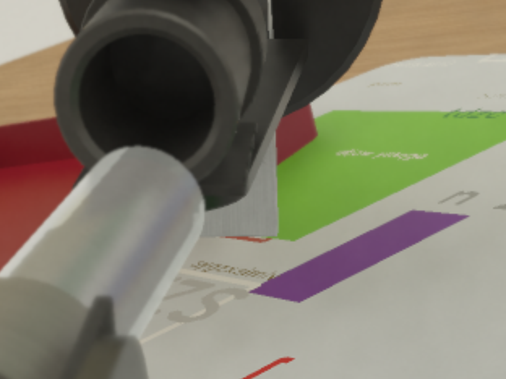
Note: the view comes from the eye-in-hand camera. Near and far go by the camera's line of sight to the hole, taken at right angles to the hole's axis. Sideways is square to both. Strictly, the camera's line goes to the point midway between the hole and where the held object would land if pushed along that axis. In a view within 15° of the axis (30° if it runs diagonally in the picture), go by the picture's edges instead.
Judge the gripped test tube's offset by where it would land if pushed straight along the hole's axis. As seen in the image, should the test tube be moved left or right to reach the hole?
Left

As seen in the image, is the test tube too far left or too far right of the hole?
Too far right

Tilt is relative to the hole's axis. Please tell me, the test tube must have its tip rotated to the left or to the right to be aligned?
To the left.

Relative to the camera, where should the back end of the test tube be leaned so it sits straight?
Toward the camera

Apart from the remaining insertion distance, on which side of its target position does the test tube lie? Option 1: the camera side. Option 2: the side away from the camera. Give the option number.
2

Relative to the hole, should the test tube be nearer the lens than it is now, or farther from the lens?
Nearer

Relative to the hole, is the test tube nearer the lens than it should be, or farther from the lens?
Farther
